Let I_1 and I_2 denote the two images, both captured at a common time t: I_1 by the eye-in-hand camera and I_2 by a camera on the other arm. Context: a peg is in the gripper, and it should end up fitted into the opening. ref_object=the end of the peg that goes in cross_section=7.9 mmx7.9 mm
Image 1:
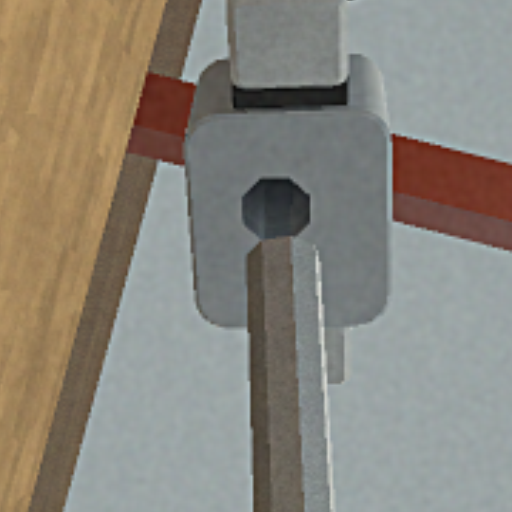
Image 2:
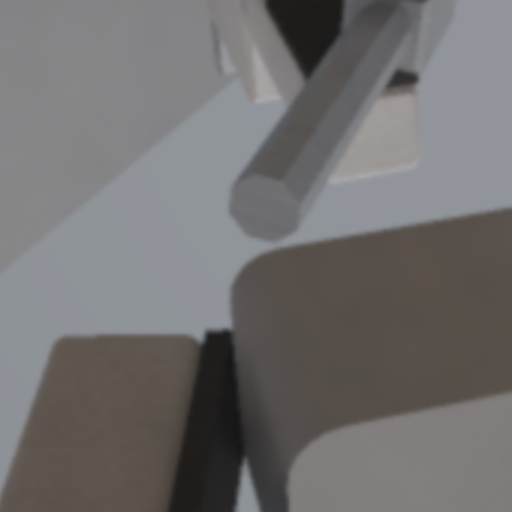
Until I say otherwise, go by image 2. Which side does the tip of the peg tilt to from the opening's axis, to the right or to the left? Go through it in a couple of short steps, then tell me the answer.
Tip at (264, 209)
50 mm back along its center line: (384, 27)
If it were straight, that would be at (192, 21)
The difference has a component of 174.5 px to the right
At about 7.33 px/mm, that's 174.5 / 7.33 = 23.8 mm
Its tail end leans asin(23.8 / 50) = 28° that way, so its tip points to the left
So: Left
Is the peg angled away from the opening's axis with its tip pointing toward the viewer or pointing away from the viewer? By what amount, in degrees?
Toward, 11 degrees
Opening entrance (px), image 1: (275, 209)
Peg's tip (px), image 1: (282, 258)
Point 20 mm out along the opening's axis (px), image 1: (272, 273)
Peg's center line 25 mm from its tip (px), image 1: (291, 452)
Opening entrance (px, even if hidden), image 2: (374, 334)
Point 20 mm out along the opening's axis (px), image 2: (325, 222)
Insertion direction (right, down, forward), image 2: [0.27, 0.44, -0.85]
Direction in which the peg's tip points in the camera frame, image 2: [-0.25, 0.43, -0.87]
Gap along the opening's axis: 27.0 mm
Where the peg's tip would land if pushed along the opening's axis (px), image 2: (321, 358)
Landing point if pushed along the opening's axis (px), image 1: (286, 172)
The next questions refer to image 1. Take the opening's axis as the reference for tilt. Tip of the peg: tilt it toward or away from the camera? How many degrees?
Away, 30°
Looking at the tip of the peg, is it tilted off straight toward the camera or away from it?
Toward
